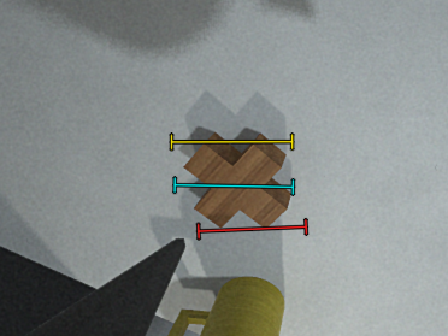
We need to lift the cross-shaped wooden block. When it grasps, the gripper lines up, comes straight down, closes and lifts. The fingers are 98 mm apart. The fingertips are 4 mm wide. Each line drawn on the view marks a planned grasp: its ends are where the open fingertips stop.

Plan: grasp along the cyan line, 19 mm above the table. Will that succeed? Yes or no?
Yes
